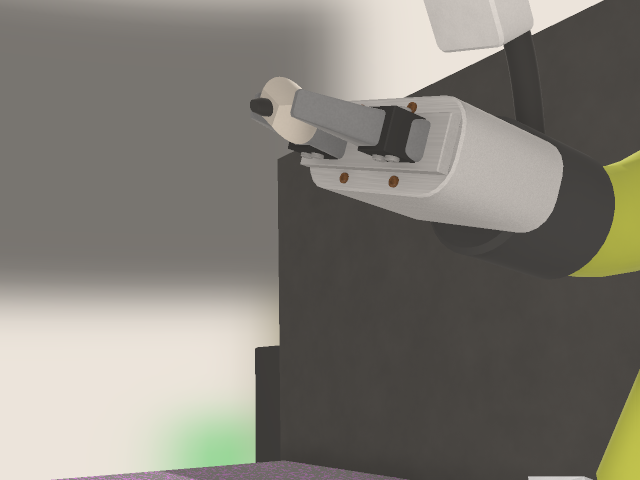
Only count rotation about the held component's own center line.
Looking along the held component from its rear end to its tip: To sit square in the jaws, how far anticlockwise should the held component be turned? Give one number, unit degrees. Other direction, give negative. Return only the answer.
-29
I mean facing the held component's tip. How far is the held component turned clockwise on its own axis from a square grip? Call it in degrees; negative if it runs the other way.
29
